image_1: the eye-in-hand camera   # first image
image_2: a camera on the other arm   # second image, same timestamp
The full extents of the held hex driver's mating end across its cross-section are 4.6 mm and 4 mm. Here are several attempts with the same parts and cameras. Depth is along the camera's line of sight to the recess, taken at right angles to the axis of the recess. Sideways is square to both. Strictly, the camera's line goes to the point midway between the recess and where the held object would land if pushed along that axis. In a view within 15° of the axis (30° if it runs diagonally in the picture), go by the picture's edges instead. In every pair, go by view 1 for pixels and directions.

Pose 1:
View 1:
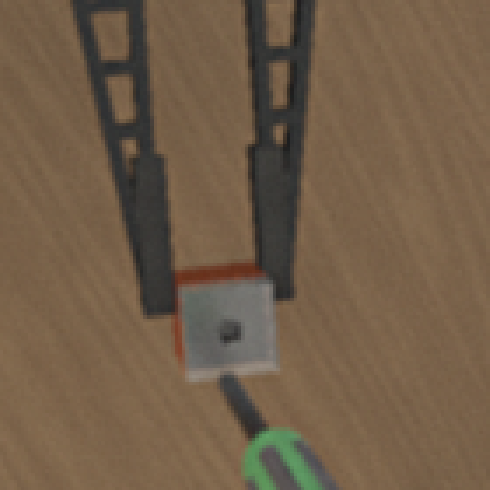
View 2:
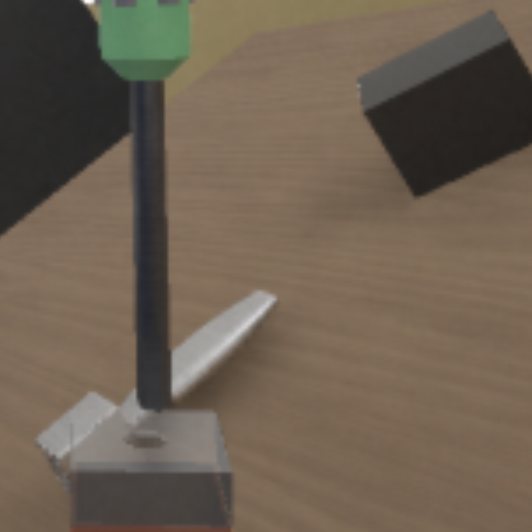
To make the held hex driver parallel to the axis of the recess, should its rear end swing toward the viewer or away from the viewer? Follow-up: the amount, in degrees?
toward, 0.7 deg
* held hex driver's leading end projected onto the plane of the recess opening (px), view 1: [227, 381]
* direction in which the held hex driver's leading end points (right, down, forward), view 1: [-0.20, 0.04, 0.98]

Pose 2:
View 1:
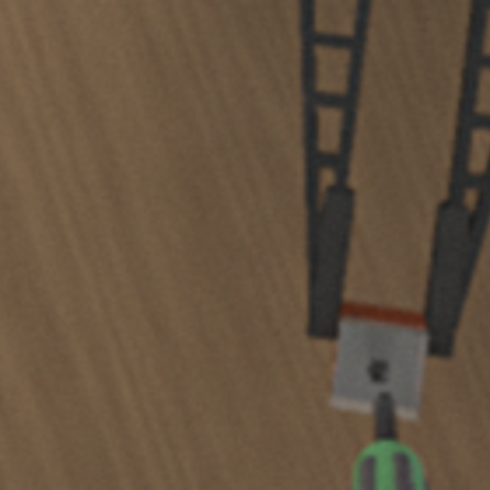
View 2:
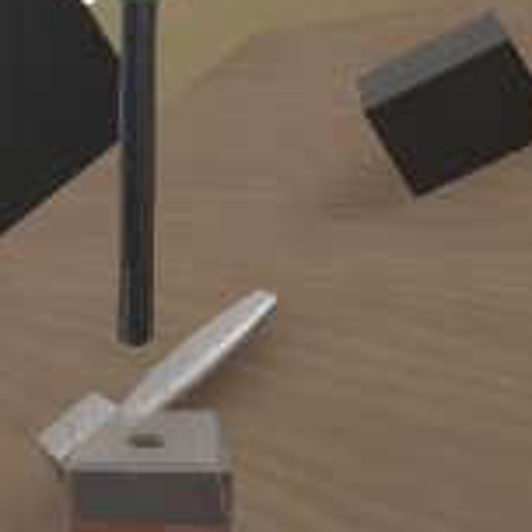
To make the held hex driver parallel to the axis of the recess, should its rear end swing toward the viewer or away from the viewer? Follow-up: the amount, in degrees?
away, 1.7 deg
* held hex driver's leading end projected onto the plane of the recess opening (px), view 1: [382, 385]
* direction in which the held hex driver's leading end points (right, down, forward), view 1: [0.10, 0.08, 0.99]

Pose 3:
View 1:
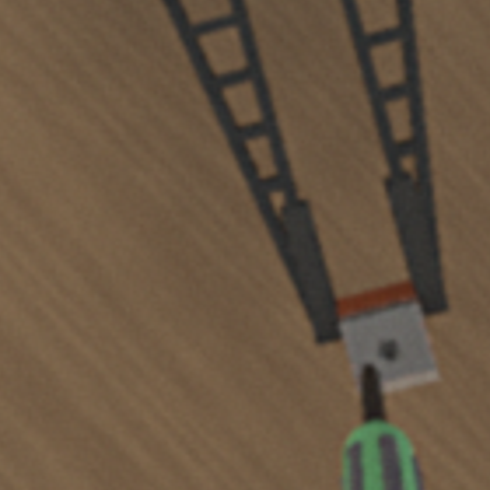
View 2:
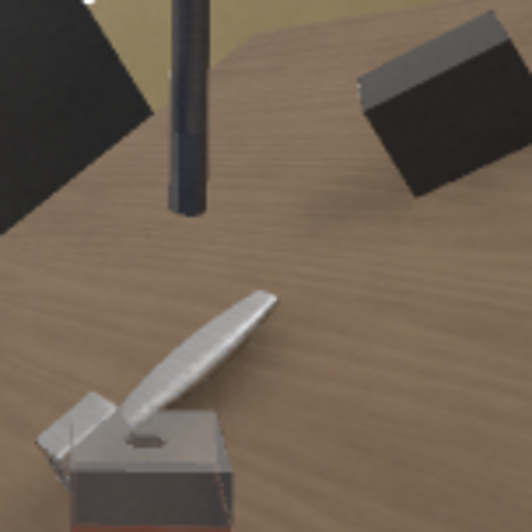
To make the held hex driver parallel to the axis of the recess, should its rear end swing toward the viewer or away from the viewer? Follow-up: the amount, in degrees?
away, 0.4 deg
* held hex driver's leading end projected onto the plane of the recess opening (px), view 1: [362, 333]
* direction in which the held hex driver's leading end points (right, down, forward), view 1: [0.07, 0.03, 1.00]

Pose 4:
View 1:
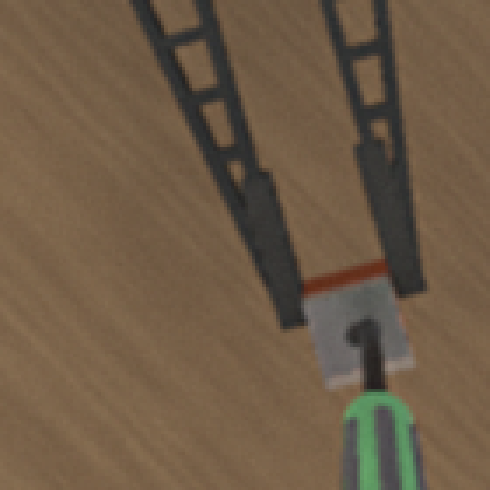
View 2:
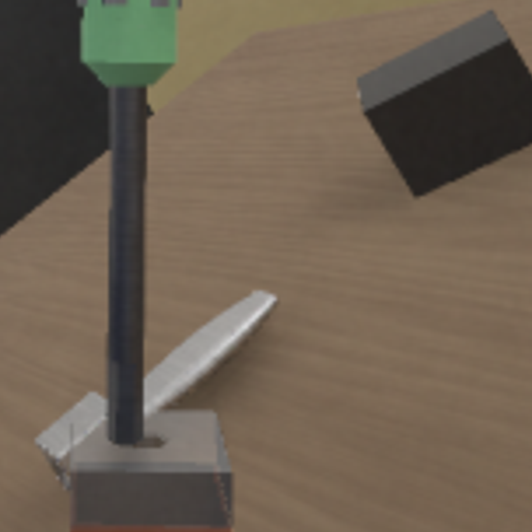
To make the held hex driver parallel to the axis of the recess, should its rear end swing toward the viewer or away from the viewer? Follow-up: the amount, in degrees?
toward, 5.2 deg
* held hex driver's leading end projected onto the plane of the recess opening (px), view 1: [369, 326]
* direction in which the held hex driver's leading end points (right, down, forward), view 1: [0.07, -0.07, 1.00]

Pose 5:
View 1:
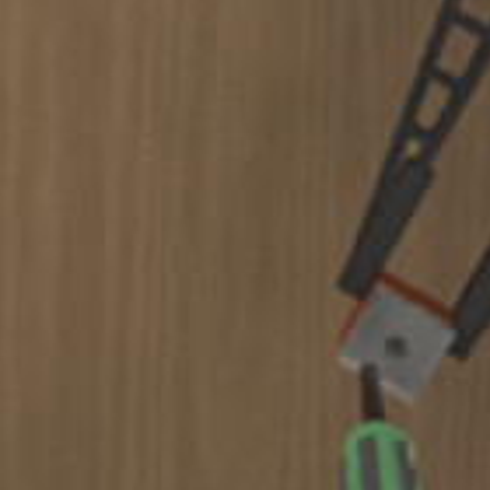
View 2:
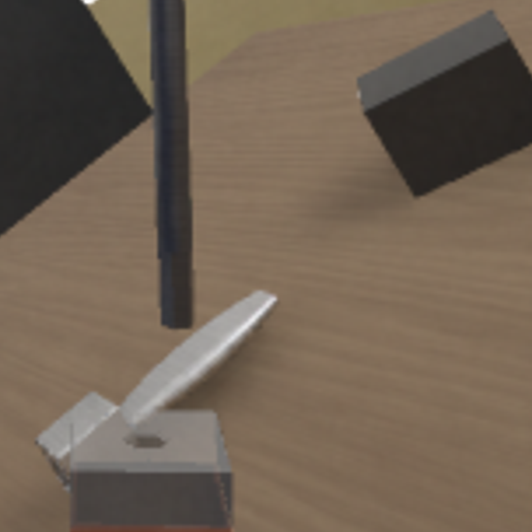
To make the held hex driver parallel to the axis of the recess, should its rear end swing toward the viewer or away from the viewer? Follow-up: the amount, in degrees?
away, 0.5 deg
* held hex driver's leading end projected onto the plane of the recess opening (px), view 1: [369, 354]
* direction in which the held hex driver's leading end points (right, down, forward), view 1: [0.07, 0.03, 1.00]
